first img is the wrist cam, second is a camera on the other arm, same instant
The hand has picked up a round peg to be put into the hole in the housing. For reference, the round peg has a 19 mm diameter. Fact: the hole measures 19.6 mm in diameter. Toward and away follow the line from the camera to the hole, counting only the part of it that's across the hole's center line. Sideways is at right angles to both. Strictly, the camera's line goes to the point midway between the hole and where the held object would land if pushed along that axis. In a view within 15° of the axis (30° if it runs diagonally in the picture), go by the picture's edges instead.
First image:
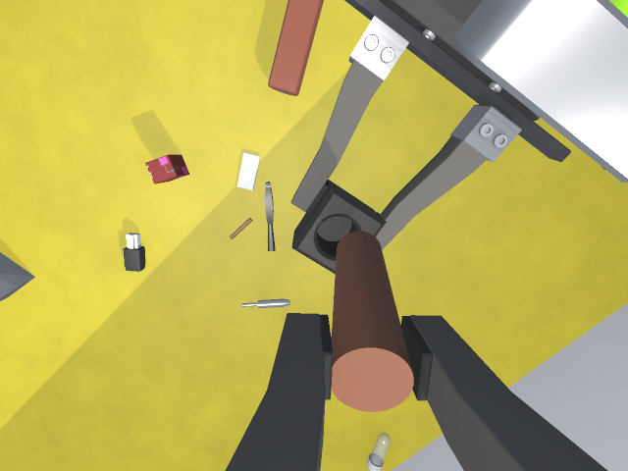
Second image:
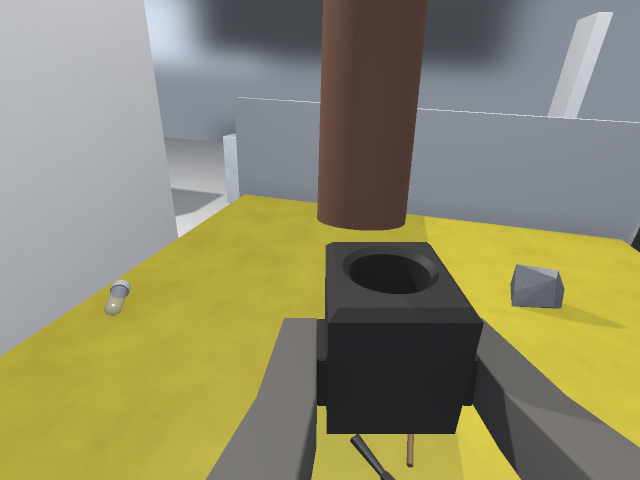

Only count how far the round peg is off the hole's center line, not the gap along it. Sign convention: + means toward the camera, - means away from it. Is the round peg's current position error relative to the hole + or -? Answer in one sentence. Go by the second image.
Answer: The error is +.
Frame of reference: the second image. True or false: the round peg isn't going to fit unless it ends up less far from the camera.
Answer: False
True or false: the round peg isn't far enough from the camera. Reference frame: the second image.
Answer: True
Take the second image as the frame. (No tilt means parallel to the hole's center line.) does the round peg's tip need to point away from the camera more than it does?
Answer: yes
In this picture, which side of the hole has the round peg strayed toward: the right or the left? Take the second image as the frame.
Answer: It has strayed toward the left.
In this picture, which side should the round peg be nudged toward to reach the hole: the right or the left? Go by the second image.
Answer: It should be nudged toward the right.
